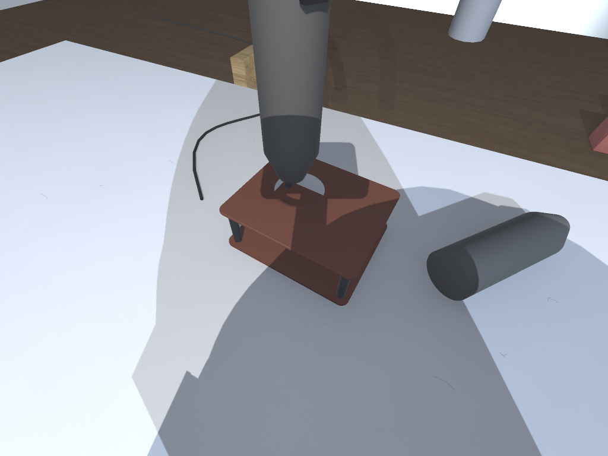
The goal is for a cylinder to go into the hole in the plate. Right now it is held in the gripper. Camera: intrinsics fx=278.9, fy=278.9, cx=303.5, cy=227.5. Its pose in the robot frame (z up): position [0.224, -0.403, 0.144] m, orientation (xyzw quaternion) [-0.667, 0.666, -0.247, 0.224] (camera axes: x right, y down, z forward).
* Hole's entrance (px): (299, 186)
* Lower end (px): (291, 174)
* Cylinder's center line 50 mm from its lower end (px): (290, 80)
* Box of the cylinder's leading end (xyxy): [278, 166, 304, 183]
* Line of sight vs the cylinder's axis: 50°
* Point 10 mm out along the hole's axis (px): (299, 173)
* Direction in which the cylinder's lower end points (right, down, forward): [-0.03, 0.63, 0.77]
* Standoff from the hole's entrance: 10.9 mm
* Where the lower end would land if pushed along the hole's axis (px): (291, 189)
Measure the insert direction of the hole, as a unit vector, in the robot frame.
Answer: [0.00, 0.00, -1.00]
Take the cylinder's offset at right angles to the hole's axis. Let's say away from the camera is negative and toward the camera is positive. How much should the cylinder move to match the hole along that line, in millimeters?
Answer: -2.2 mm
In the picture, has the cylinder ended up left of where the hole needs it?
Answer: Yes
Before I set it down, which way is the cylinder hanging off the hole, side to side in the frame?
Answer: Left
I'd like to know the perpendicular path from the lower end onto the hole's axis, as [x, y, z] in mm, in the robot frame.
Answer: [2.2, -4.6, 0.0]
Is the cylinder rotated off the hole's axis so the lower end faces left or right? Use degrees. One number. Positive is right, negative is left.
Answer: 0
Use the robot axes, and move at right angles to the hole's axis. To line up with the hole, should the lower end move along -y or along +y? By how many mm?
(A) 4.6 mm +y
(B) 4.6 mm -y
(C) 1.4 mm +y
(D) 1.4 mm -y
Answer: B
